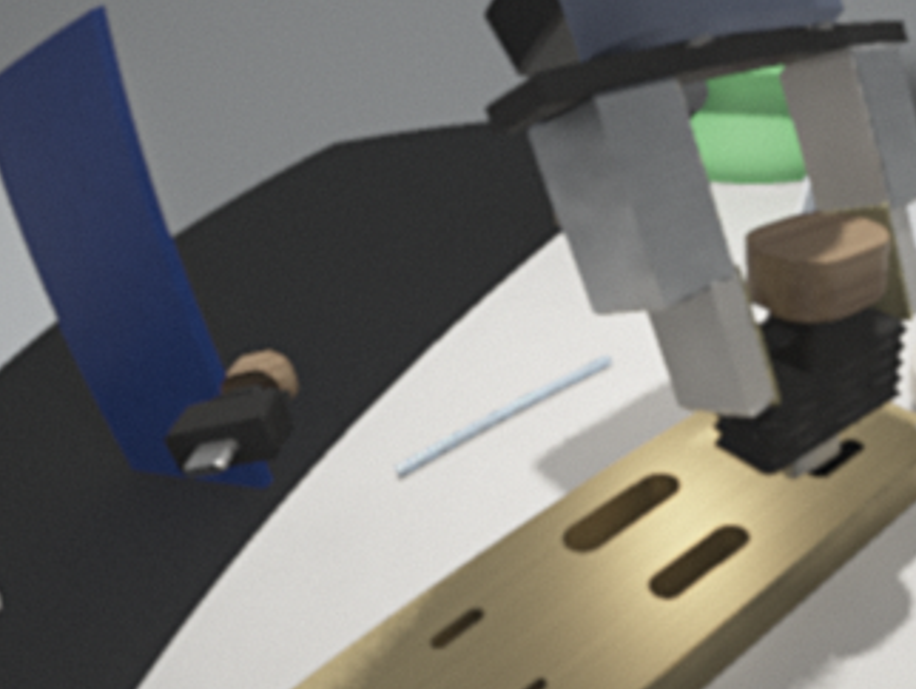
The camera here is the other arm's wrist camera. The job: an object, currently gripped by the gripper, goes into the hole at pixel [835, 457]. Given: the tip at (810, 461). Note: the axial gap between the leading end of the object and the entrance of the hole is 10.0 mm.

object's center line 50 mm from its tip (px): (816, 267)
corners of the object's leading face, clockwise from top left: (779, 473), (827, 442), (840, 450), (792, 481)
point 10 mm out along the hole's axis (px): (837, 426)
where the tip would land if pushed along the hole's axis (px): (809, 493)

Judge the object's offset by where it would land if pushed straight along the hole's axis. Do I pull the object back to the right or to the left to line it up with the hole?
right

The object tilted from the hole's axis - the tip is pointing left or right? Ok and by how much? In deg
0°

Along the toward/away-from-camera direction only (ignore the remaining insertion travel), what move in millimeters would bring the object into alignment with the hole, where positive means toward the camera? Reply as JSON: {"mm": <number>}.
{"mm": -15.1}

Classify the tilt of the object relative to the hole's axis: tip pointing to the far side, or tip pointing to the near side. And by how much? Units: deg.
0°

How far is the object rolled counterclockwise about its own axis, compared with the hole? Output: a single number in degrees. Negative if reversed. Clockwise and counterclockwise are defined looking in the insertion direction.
-3
